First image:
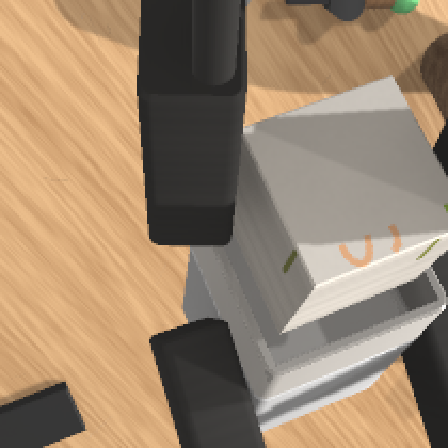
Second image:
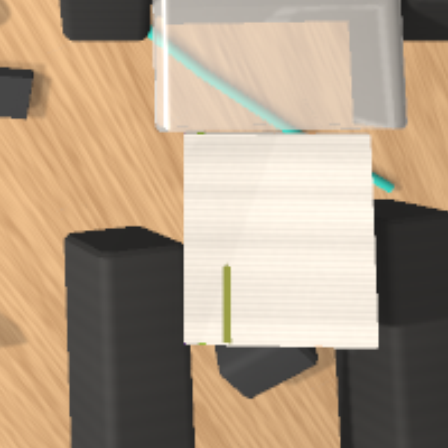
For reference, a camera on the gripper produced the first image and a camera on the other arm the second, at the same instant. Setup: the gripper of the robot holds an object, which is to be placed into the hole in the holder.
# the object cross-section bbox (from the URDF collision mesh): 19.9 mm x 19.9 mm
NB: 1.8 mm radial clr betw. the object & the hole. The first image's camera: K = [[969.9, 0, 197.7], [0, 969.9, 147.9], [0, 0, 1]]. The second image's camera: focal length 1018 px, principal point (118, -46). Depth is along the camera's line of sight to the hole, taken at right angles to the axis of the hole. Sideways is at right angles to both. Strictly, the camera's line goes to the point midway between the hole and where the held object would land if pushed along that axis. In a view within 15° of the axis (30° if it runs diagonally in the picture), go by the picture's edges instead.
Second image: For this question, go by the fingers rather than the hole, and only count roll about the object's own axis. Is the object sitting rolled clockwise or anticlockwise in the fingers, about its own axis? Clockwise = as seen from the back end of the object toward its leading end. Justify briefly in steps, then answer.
Across its leading end, its midline runs from (183, 134) to (355, 135)
Square in the fingers, that would run from (190, 133) to (342, 136)
So it's rolled about 24° anticlockwise
Answer: anticlockwise
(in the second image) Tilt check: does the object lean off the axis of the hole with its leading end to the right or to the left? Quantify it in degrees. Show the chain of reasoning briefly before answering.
Leading end at (268, 134)
20 mm back along its center line: (272, 314)
If it were straight, that would be at (275, 313)
The difference has a component of 3.0 px to the left
At about 8.91 px/mm, that's 3.0 / 8.91 = 0.3 mm
Its back end leans asin(0.3 / 20) = 1° that way, so its leading end points to the right
Answer: right, 1°
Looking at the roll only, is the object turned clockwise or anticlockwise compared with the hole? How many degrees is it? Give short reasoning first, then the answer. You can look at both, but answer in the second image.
Across its leading end, its midline runs from (183, 134) to (355, 135)
Matched to the hole, that would run from (183, 134) to (354, 135)
So it's rolled about 1° anticlockwise
Answer: anticlockwise, 1°
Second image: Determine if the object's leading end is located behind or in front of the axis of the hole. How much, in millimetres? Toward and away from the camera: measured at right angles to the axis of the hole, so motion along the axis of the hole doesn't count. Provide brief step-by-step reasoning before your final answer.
The second image: leading end at (268, 134), hole at (269, 127)
The first image: leading end at (315, 237), hole at (320, 250)
Let g be the gap along the axis, d the offset away from the second image's camera, and s the offset to the right in the second image
s ≈ -0.1 mm
In the second image it looks 0.9 mm out along the axis: 1.0 g - 0.03 d = 0.9
In the first image it looks -1.3 mm across the axis (right is positive): -0.82 d - 0.58 s = -1.3
Solving: g = 0.9 mm, d = 1.7 mm
Answer: behind, 1.7 mm
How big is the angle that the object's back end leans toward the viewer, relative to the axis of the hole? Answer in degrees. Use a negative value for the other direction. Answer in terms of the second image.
3
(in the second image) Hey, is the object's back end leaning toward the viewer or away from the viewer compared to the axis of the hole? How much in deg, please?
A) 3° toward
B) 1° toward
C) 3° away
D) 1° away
A
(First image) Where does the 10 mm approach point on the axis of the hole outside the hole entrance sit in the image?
(333, 222)
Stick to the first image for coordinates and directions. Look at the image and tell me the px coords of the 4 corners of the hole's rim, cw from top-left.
(204, 203), (359, 148), (439, 299), (275, 365)
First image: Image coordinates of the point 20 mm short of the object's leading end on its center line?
(351, 181)
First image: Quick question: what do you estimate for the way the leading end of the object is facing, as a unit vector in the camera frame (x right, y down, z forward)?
[-0.10, 0.40, 0.91]
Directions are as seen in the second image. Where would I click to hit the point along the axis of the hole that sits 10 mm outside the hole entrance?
(272, 216)
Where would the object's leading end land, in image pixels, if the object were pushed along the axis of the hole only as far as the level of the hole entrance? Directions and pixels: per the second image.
(268, 126)
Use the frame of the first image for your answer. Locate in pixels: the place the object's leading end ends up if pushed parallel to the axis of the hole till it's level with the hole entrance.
(314, 239)
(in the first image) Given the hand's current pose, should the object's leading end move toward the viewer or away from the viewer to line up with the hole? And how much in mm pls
toward, 1.1 mm
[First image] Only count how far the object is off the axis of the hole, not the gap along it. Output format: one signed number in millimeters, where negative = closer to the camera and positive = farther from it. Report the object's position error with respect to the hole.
1.1
